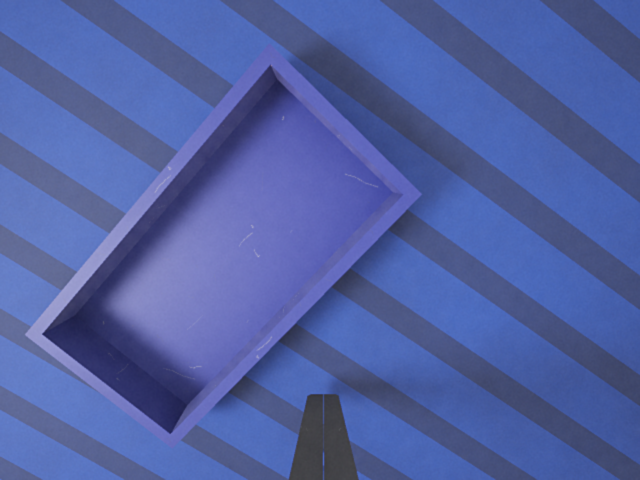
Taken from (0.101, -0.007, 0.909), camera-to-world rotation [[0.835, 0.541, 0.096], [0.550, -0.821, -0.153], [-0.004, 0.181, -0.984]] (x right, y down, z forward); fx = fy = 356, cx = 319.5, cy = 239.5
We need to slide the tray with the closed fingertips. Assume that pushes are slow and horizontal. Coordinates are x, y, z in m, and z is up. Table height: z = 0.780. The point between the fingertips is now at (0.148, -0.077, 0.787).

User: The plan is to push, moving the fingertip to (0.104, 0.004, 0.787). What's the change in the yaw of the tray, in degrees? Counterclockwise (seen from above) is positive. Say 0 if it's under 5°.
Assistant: 21

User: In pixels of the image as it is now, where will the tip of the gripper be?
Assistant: (344, 153)

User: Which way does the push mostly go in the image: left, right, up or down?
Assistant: up

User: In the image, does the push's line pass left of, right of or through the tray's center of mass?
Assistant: Right of it
